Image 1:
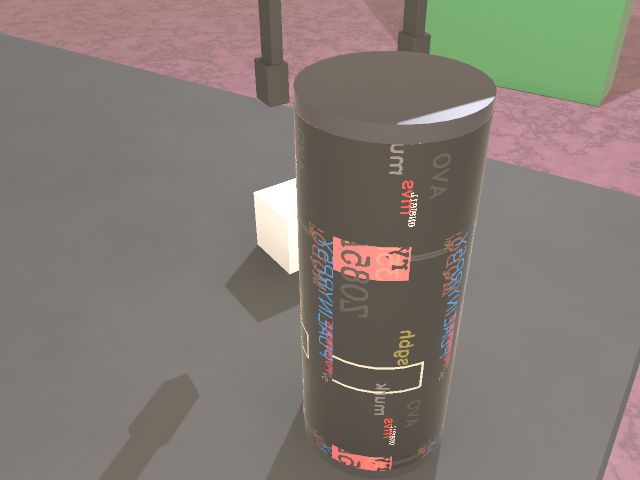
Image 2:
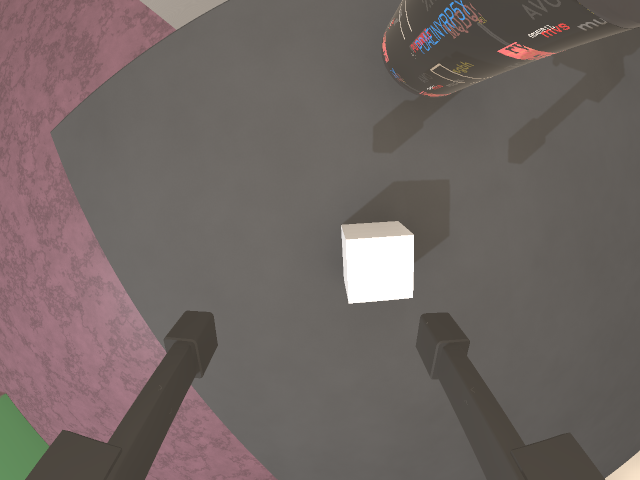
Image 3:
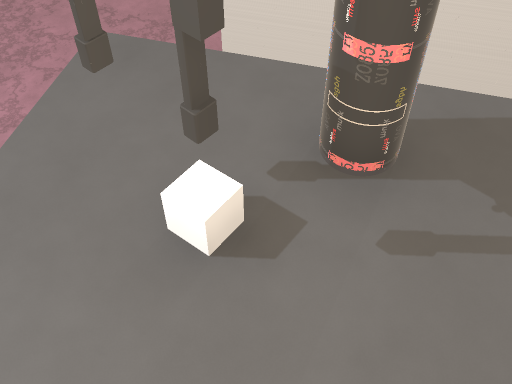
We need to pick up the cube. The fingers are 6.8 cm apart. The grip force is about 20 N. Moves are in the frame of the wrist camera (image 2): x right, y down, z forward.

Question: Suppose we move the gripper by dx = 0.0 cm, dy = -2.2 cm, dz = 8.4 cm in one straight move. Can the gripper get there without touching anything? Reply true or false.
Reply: false

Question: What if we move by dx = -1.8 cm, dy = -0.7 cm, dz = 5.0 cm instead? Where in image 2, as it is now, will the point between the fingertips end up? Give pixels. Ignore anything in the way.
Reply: (279, 290)

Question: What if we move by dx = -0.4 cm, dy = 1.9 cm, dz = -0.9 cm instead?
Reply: (305, 397)

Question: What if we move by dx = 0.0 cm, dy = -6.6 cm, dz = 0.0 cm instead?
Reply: (316, 132)

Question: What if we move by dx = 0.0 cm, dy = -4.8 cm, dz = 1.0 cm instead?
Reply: (317, 191)

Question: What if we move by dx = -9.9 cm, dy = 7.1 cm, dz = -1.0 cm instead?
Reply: (92, 471)

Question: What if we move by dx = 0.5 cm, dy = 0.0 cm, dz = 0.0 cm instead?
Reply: (333, 333)

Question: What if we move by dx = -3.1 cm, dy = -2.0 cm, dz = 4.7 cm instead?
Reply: (251, 261)

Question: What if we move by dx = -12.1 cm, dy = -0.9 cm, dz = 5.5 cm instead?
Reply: (106, 277)
